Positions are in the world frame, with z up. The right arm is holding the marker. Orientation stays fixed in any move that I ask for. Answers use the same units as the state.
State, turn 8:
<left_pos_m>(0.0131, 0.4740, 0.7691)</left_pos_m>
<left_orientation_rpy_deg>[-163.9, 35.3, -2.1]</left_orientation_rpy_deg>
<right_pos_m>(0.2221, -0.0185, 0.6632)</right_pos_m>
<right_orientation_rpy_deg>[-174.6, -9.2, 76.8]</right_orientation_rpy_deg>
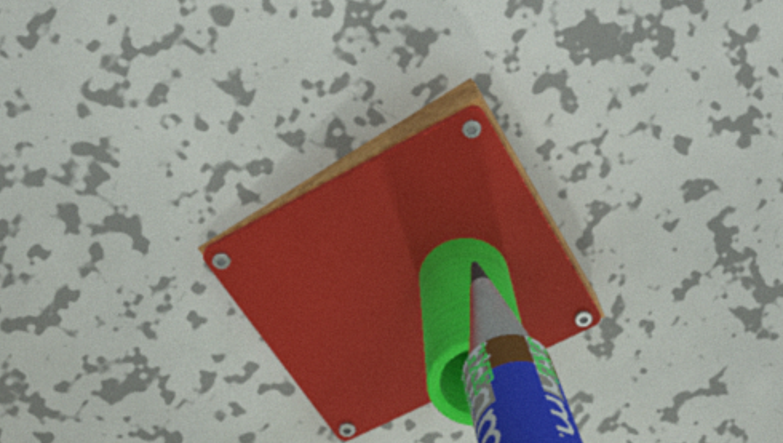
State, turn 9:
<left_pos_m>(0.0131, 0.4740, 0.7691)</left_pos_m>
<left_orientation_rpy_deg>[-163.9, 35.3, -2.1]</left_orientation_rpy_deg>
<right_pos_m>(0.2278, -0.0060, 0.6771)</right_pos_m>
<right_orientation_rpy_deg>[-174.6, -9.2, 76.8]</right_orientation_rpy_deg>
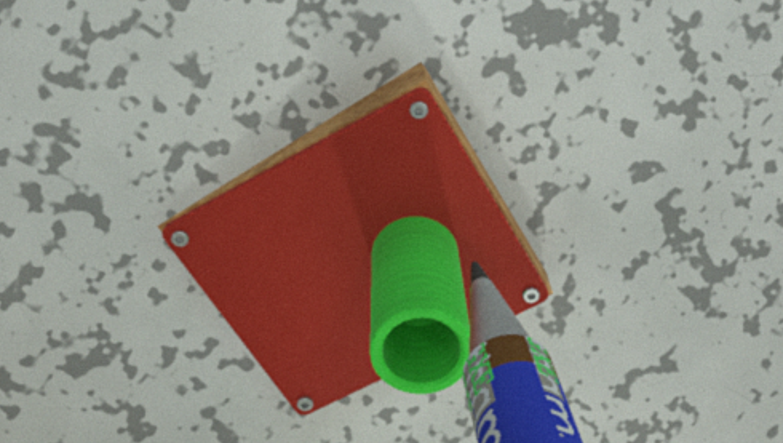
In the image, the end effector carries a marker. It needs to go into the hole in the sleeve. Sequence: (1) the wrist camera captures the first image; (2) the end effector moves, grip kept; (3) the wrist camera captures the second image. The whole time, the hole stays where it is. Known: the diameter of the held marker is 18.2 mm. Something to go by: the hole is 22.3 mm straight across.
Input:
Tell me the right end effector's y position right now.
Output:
-0.0060 m
